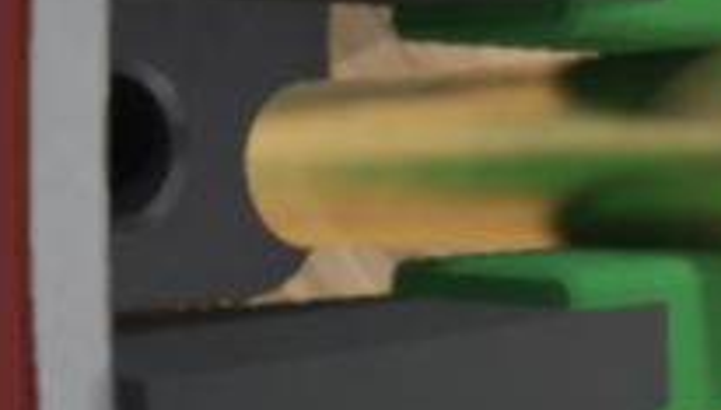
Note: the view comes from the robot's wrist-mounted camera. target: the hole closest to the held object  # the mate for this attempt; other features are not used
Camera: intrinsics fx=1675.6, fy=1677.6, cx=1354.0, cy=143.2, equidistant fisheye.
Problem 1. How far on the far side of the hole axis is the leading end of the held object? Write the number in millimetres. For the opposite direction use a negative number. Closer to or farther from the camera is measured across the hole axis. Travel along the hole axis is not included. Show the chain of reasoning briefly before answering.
Tip at (309, 164), hole at (123, 145)
Gap along the axis ≈ 23.7 mm
Pushed straight in, it lands at (128, 166)
Its miss has a component of 5.1 px further from the camera
Scale that way ≈ 10.7 px/mm
Offset = 5.1 / 10.7 = 0.5 mm
Final answer: 0.5
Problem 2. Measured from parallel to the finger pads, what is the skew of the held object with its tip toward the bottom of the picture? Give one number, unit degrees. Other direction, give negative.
2
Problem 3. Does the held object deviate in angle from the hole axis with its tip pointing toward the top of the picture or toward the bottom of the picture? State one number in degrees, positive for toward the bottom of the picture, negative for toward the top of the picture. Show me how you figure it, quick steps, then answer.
Tip at (309, 164)
30 mm back along its center line: (643, 150)
If it were straight, that would be at (643, 162)
The difference has a component of 11.9 px toward the top of the picture
At about 18.69 px/mm, that's 11.9 / 18.69 = 0.6 mm
Its rear end leans asin(0.6 / 30) = 1° that way, so its tip points toward the bottom of the picture
Final answer: 1
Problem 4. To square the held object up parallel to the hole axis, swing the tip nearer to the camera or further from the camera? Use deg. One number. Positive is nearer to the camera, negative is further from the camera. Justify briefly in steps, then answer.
If it were straight, the held object would be seen about 38° from end-on
It's seen about 38° from end-on
Its rear end leans 38 - 38 = 0°
Final answer: 0
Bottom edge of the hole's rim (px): (125, 219)
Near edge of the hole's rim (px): (64, 146)
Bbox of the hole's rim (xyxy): [65, 72, 179, 219]
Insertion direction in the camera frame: [-0.96, 0.01, 0.29]
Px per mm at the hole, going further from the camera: 10.7
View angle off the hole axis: 31°
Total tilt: 1°
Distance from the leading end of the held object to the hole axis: 1.6 mm
